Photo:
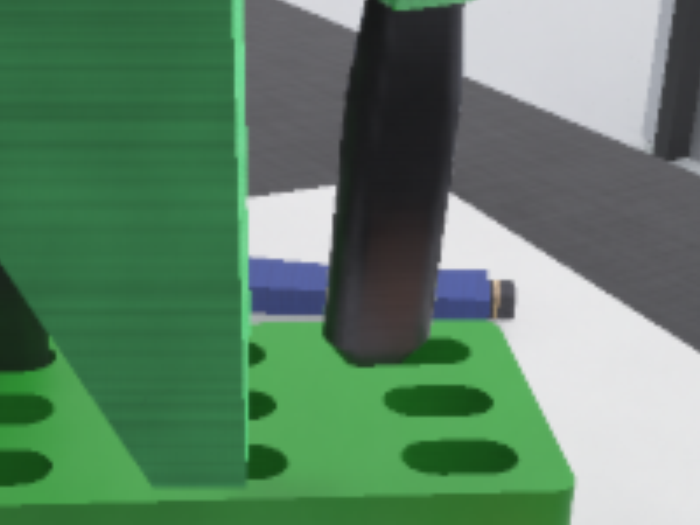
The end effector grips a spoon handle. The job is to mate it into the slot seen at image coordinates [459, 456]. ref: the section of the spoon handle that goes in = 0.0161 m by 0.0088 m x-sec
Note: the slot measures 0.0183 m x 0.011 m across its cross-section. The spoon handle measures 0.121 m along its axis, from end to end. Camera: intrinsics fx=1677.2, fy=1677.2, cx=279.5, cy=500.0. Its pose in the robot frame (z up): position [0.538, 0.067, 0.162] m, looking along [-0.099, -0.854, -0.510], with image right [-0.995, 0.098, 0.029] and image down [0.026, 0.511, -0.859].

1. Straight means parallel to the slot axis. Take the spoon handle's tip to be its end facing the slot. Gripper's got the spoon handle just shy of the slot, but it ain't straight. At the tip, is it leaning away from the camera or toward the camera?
Away
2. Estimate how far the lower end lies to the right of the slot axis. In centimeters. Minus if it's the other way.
-1.41
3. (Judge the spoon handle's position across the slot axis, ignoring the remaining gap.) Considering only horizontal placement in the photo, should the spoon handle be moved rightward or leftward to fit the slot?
It should be moved rightward.
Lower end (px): [373, 357]
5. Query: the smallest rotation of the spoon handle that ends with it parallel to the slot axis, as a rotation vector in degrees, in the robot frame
[5, 2, 0]
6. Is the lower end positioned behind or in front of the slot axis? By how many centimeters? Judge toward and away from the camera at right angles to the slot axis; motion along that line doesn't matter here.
0.29 cm in front
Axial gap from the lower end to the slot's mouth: 1.72 cm
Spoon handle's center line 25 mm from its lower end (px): [391, 201]
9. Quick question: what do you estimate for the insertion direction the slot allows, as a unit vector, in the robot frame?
[0.00, 0.00, -1.00]
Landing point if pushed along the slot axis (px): [367, 458]
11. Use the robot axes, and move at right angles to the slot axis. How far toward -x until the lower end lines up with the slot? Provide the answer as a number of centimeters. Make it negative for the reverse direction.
1.44
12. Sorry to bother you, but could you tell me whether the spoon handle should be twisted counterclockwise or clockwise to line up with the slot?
Clockwise
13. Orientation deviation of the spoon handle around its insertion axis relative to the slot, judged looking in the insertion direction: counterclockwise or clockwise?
counterclockwise
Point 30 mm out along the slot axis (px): [477, 275]
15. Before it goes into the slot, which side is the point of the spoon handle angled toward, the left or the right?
It's angled toward the left.
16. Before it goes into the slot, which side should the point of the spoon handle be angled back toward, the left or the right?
It should be angled back toward the right.
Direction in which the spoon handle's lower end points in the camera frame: [-0.07, 0.82, 0.57]
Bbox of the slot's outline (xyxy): [400, 439, 518, 475]
